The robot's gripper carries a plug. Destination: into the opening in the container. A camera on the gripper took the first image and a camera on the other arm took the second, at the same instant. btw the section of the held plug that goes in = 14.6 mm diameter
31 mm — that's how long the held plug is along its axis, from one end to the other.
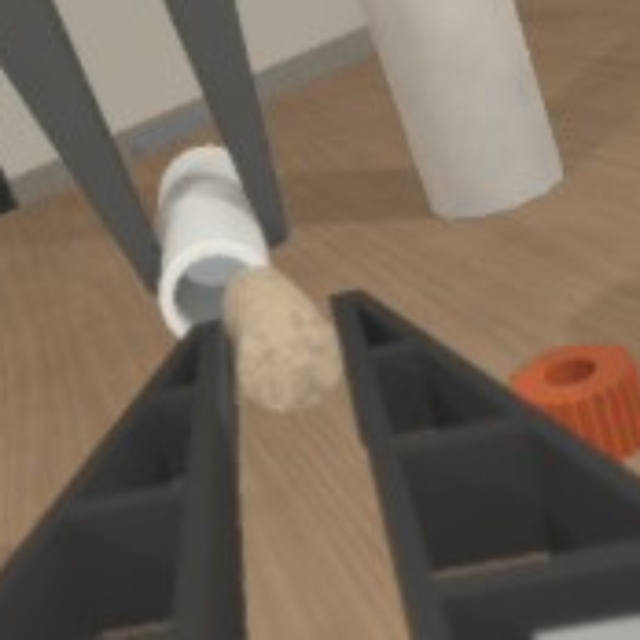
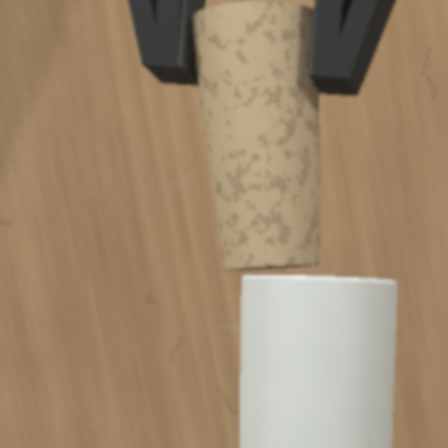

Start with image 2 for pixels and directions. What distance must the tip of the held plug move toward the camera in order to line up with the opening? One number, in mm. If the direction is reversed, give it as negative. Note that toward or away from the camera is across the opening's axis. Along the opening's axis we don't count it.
3
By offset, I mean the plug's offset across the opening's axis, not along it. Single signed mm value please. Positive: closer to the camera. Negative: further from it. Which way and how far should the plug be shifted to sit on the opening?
3
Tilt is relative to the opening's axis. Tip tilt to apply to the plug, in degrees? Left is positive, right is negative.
+5°
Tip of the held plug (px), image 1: [258, 300]
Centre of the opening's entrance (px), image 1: [218, 297]
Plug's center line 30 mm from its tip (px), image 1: [289, 359]
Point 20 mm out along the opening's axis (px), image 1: [221, 338]
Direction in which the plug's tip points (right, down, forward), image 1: [-0.09, -0.26, 0.96]
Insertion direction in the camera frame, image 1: [-0.01, -0.29, 0.96]
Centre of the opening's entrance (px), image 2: [319, 278]
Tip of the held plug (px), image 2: [272, 267]
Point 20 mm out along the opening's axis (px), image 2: [323, 115]
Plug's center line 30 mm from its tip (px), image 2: [254, 22]
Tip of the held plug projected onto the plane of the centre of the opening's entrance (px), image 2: [271, 277]
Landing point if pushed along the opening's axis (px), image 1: [258, 298]
